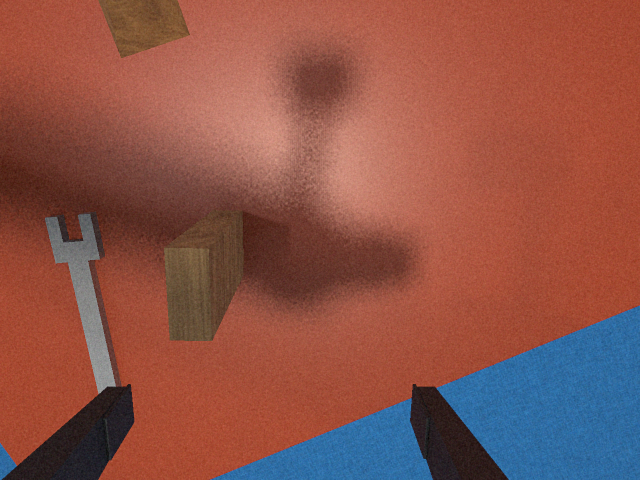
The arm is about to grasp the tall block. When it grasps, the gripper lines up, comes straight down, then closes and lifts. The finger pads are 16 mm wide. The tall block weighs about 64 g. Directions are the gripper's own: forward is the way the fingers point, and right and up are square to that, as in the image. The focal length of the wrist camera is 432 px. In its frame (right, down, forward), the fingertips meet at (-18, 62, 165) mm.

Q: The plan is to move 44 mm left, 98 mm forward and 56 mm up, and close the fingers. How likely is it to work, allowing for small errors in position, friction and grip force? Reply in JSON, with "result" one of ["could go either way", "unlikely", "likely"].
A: {"result": "could go either way"}

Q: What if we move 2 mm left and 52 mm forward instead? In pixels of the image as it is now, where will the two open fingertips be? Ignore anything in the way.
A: (170, 339) and (383, 340)

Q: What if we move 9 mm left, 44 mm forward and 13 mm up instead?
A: (147, 322) and (372, 323)

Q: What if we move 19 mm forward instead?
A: (151, 375) and (400, 375)

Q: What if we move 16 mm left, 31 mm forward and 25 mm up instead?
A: (117, 308) and (361, 309)
